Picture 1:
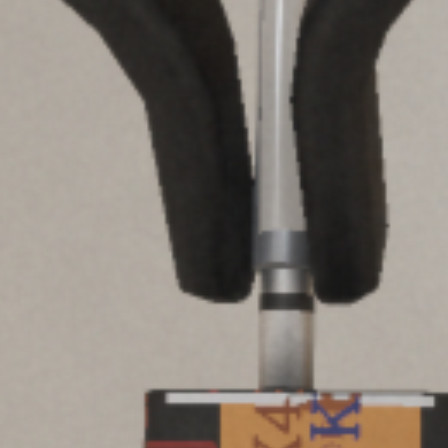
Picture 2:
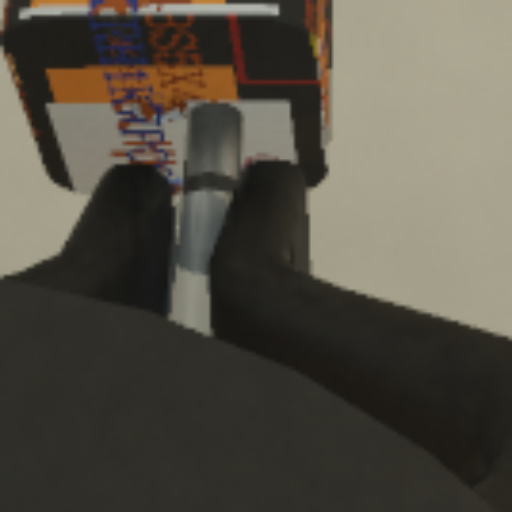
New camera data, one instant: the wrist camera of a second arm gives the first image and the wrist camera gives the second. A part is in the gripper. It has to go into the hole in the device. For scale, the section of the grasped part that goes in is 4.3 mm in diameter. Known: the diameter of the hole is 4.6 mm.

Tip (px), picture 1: [285, 389]
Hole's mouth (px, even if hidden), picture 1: [342, 400]
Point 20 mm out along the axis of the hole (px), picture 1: [346, 147]
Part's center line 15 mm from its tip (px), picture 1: [289, 199]
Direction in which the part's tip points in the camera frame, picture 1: [-0.01, 1.00, -0.02]
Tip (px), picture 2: [216, 114]
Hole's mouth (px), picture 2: [160, 108]
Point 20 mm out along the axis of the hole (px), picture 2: [138, 354]
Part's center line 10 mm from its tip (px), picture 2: [208, 233]
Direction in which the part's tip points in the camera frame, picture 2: [-0.02, -0.80, 0.60]
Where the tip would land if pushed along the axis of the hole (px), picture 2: [216, 106]
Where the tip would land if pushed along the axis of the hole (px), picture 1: [285, 399]
